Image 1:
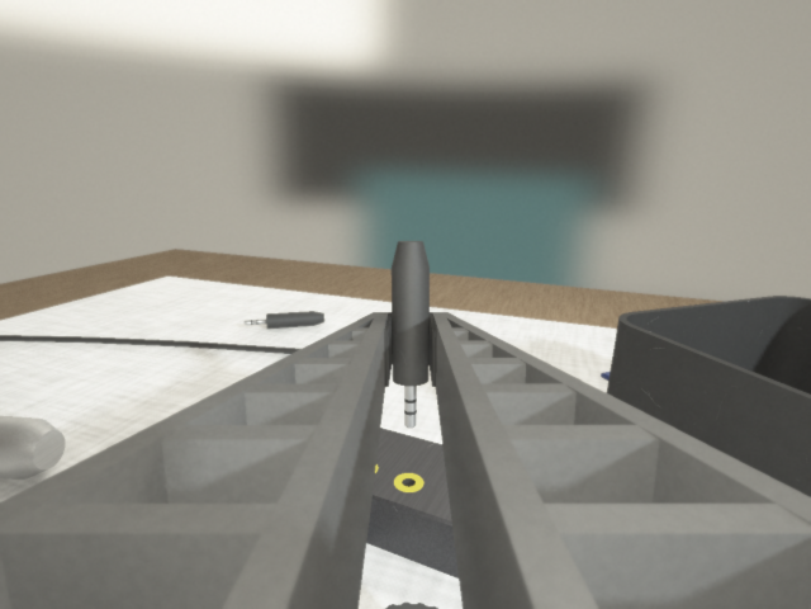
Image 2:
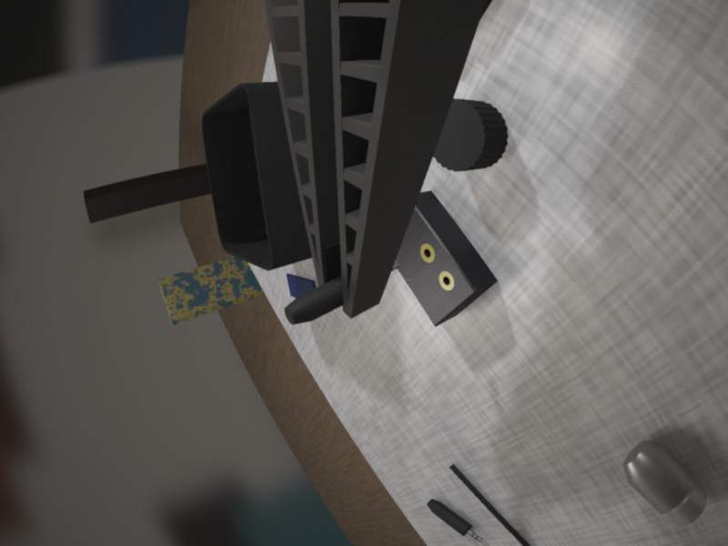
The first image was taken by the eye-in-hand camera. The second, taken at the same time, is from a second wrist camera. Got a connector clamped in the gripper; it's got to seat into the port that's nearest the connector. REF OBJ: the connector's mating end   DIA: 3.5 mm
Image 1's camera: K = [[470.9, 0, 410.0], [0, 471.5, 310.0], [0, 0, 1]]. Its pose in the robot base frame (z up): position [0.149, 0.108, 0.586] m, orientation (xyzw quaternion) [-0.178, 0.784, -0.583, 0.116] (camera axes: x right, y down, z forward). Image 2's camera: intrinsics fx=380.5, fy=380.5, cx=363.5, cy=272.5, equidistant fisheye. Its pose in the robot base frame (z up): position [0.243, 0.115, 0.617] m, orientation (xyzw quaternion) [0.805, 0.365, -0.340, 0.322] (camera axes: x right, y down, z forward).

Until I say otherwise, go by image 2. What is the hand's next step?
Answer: Swing the connector's back end 5.2° up in the image and 3.0° toward the camera, pivoting on its leading end. Then guide it straight in.
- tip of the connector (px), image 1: [410, 426]
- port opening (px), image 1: [408, 482]
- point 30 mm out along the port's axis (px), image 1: [411, 391]
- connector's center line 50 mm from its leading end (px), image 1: [410, 250]
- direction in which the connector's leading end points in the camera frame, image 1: [0.00, 0.98, 0.20]
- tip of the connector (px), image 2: [397, 264]
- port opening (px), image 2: [427, 253]
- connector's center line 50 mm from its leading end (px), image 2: [294, 313]
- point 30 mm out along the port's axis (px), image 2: [377, 270]
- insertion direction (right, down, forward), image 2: [0.78, -0.27, 0.56]
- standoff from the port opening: 19 mm
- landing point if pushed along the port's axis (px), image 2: [427, 253]
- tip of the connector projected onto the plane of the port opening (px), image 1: [408, 482]
